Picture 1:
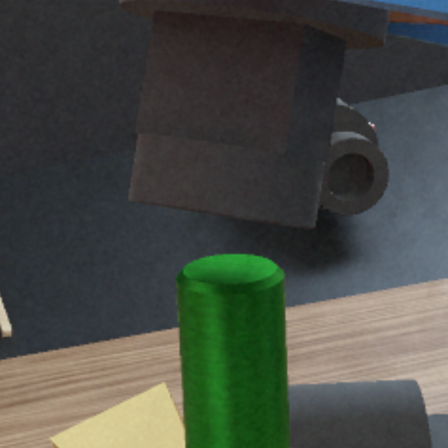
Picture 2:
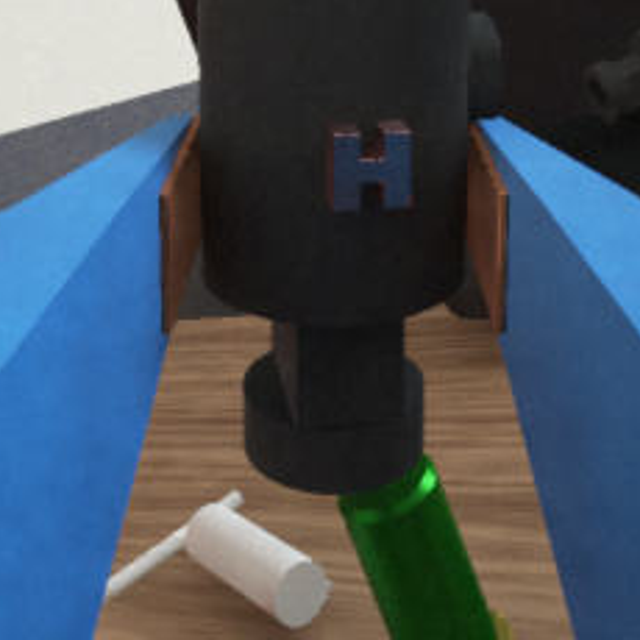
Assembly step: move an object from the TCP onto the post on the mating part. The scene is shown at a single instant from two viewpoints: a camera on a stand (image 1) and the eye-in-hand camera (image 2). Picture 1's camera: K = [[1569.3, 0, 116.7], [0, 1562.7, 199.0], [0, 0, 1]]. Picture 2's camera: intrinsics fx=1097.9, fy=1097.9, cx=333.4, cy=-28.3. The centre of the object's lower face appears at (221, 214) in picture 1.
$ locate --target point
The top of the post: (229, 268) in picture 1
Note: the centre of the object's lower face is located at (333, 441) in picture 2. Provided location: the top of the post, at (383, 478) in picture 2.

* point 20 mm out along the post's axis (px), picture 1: (223, 127)
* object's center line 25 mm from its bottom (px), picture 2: (333, 268)
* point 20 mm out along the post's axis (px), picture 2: (335, 354)
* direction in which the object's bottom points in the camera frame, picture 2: [0.00, 0.99, 0.14]
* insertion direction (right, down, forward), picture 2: [0.34, 0.93, 0.16]
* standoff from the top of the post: 9.3 mm
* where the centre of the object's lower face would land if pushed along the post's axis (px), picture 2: (356, 498)
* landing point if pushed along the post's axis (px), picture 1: (224, 280)
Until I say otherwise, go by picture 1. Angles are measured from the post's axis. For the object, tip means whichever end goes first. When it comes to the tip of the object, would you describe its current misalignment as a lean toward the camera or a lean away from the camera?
Toward
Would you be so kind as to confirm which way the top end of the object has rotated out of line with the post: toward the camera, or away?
Away
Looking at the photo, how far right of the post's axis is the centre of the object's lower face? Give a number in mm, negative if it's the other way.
-0.8
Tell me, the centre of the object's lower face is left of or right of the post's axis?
left
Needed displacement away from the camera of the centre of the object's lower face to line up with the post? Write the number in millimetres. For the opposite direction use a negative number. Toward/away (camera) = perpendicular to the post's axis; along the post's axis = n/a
4.7
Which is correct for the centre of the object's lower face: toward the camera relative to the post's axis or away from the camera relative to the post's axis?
toward
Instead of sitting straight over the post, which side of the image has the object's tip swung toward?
Left
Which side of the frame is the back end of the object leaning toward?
Right
